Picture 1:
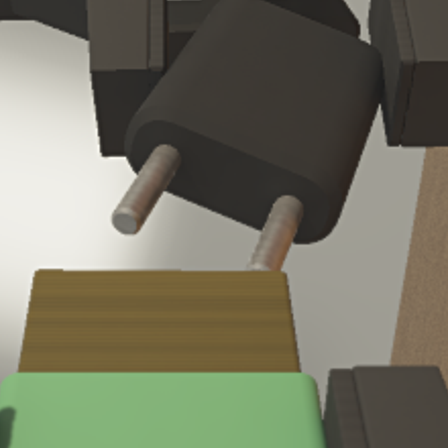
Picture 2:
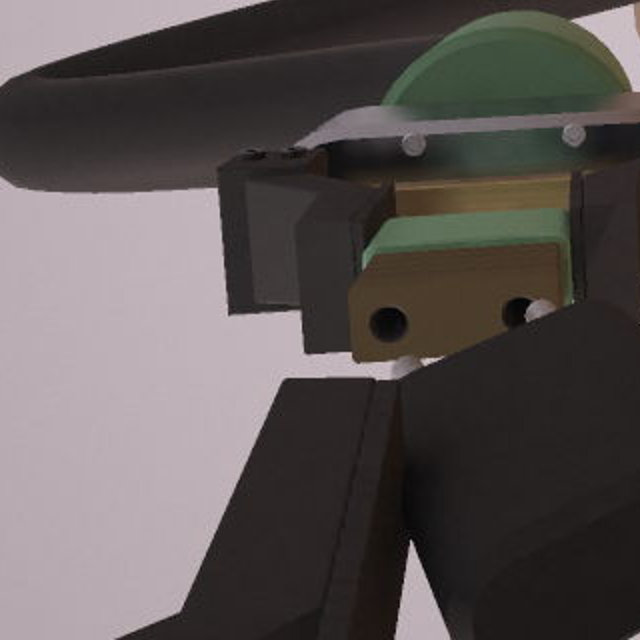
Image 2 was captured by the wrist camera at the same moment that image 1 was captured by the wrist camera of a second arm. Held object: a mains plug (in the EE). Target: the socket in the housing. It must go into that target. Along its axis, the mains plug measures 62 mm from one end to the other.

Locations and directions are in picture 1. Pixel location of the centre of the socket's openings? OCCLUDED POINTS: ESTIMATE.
x=160, y=307

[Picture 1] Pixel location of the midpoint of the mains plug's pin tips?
x=191, y=251

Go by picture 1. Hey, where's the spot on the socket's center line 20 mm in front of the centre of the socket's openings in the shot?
x=161, y=211

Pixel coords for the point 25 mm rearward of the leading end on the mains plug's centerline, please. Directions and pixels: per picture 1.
x=242, y=155

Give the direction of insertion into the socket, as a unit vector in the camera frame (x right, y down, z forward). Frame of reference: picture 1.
[0.07, 0.45, -0.89]

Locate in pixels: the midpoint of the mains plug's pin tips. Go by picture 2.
x=474, y=341

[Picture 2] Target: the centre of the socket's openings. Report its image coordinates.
x=455, y=319

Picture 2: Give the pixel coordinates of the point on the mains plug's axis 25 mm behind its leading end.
x=525, y=408

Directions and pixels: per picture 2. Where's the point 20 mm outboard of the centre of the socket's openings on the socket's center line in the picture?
x=438, y=370

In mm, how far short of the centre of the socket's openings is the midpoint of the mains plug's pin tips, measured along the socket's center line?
12.1 mm

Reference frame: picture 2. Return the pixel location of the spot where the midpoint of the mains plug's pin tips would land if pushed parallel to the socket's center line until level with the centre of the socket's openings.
x=482, y=312

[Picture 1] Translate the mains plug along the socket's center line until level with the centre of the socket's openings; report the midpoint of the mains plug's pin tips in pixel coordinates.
x=193, y=312

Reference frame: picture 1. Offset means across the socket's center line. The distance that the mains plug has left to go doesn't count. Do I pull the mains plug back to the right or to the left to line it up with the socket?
left

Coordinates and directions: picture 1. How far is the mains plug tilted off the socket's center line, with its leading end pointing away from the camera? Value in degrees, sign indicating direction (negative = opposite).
0

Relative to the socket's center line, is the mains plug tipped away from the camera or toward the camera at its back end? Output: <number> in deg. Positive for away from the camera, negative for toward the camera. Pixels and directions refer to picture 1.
0

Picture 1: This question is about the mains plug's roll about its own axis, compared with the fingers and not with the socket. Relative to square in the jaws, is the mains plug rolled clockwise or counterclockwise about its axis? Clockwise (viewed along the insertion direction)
Counterclockwise

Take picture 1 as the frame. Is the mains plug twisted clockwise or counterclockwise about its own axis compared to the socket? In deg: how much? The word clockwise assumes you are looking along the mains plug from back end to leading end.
13 deg counterclockwise

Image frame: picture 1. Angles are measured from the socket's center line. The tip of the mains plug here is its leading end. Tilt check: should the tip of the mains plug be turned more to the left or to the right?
right

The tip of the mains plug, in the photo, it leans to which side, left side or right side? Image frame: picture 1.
left

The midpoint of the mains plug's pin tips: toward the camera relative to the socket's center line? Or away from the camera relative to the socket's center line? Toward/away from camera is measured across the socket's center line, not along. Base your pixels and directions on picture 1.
Away

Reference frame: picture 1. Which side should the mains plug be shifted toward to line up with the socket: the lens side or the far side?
the lens side
